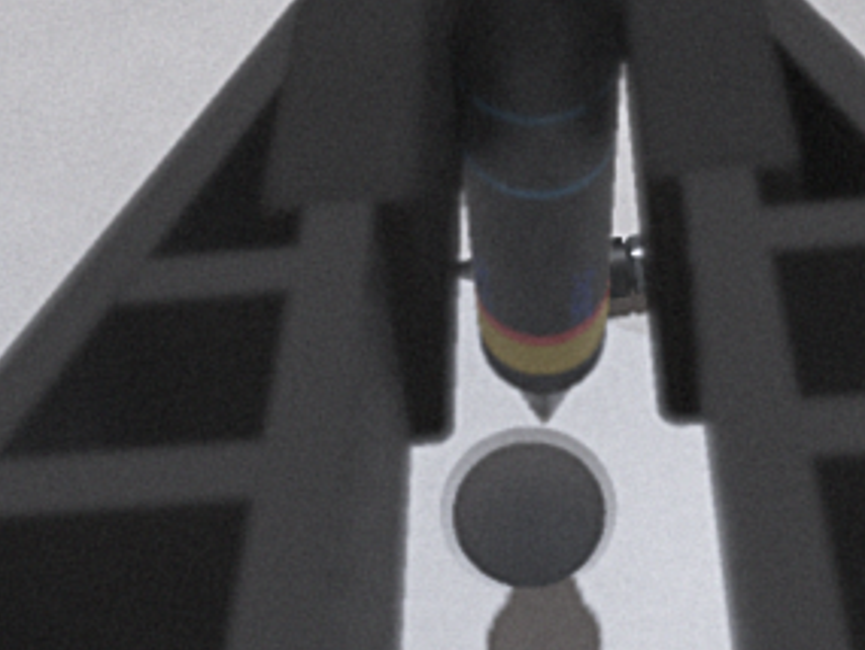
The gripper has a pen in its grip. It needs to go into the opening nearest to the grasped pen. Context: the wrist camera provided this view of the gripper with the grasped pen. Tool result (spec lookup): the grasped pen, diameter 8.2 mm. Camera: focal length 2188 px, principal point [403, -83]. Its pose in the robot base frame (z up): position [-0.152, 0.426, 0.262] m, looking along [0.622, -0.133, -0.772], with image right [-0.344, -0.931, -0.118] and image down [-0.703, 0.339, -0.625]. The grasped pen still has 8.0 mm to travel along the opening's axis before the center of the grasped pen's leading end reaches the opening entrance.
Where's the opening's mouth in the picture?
[527, 508]
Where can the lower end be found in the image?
[544, 418]
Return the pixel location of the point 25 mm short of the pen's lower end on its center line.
[541, 304]
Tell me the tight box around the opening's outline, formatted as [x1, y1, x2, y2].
[450, 436, 605, 583]
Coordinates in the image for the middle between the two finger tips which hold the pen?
[535, 42]
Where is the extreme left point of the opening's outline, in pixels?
[451, 520]
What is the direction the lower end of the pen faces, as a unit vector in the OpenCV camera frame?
[0.06, 0.48, 0.87]
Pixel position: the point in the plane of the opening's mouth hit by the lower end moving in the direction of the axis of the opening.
[551, 466]
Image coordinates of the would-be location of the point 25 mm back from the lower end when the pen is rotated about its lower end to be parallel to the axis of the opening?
[517, 240]
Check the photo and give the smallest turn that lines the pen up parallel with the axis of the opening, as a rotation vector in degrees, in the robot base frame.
[1, 11, 0]
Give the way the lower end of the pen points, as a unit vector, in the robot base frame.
[0.18, -0.01, -0.98]
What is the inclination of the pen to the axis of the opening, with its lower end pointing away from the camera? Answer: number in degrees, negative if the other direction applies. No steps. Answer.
10
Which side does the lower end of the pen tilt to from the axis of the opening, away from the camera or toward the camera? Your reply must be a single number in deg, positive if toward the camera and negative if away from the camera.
-10
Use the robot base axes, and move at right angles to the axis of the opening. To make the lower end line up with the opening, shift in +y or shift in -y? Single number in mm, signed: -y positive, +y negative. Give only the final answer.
-2.9
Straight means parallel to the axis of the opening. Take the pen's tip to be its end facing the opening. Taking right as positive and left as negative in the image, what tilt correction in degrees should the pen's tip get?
2°
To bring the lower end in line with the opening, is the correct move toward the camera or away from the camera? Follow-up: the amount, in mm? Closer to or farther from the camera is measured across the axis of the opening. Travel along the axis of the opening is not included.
Toward, 3.0 mm
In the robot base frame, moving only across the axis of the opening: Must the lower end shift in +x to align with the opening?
No
